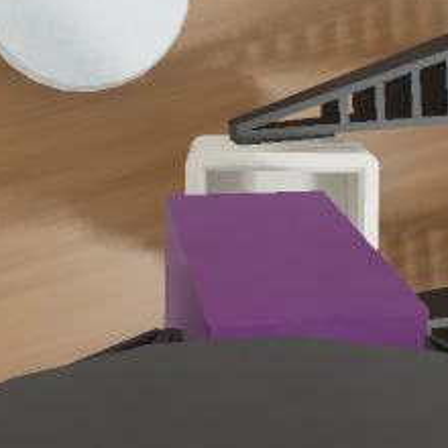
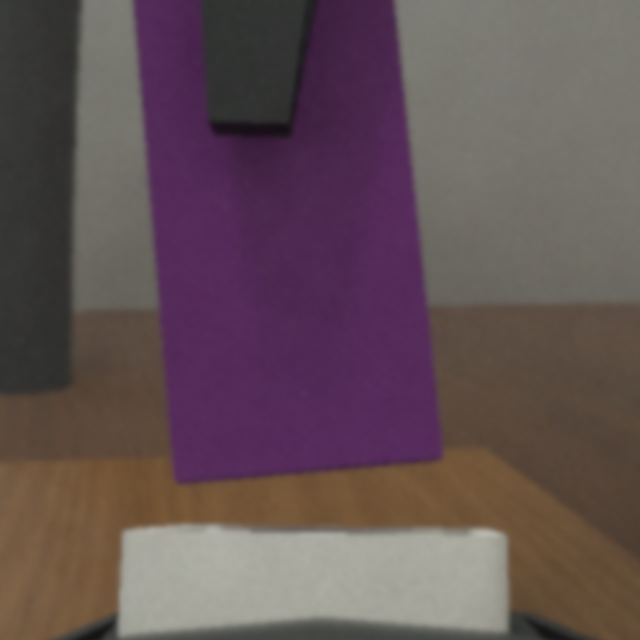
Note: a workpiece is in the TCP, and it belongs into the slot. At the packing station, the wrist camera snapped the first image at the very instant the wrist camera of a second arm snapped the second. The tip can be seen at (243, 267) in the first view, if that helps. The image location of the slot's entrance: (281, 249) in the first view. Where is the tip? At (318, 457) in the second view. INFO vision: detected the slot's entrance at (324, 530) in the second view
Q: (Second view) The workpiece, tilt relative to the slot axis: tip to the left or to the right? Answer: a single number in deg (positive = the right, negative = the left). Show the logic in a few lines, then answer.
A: Tip at (318, 457)
30 mm back along its center line: (296, 233)
If it were straight, that would be at (320, 237)
The difference has a component of 23.9 px to the left
At about 7.29 px/mm, that's 23.9 / 7.29 = 3.3 mm
Its back end leans asin(3.3 / 30) = 6° that way, so its tip points to the right
So: 6
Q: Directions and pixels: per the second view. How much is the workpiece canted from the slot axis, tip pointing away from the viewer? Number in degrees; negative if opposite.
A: 9
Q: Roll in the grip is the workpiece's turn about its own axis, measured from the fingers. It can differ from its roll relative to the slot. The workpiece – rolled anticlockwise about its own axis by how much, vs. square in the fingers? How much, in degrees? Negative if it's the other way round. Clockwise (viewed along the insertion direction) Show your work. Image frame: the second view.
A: Across its tip, its midline runs from (201, 467) to (435, 446)
Square in the fingers, that would run from (201, 468) to (435, 446)
So it's rolled about 1° clockwise
So: -1
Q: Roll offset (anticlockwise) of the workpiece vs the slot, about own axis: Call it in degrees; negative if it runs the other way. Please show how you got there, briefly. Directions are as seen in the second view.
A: Across its tip, its midline runs from (201, 467) to (435, 446)
Matched to the slot, that would run from (201, 467) to (435, 446)
So it's rolled about 0°
So: 0
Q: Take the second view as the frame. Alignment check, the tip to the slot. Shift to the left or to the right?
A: Right
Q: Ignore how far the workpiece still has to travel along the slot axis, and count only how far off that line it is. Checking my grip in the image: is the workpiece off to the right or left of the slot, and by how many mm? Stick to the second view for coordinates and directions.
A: Left, 1.0 mm
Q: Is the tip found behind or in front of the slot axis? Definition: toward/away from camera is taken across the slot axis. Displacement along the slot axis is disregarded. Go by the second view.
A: Behind
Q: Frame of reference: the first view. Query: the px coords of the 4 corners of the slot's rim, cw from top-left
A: (204, 171), (359, 173), (356, 325), (202, 325)
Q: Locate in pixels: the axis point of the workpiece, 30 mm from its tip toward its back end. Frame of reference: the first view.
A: (272, 330)
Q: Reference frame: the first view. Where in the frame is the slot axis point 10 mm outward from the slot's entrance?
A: (284, 261)
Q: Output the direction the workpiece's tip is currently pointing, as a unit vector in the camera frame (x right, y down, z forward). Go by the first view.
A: [-0.22, -0.15, 0.96]
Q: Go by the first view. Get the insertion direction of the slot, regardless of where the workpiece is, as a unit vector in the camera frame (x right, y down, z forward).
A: [-0.06, -0.05, 1.00]
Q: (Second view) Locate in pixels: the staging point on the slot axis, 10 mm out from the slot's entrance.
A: (325, 448)
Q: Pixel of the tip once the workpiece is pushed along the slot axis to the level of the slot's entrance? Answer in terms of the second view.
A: (317, 528)
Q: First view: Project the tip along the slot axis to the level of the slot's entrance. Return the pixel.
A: (242, 256)
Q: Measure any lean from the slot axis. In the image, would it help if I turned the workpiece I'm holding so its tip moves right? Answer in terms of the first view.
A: Yes
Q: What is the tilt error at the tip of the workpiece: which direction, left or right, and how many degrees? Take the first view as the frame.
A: Left, 9°
